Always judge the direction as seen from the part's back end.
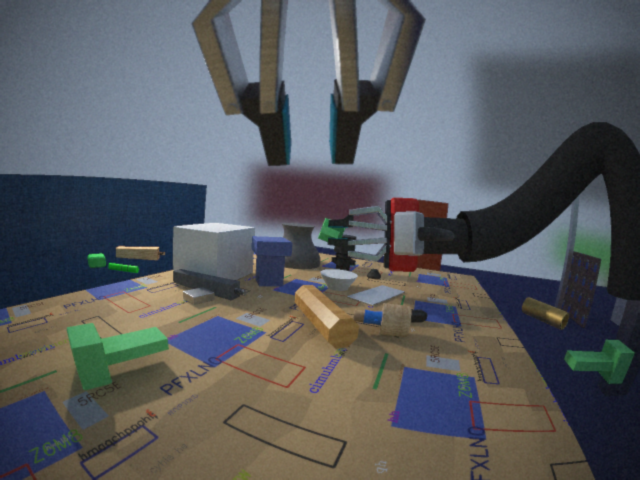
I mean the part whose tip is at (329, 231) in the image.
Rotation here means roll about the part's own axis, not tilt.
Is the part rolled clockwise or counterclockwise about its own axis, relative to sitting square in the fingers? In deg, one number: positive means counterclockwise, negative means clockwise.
+20

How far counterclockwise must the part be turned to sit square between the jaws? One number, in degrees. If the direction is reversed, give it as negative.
-20
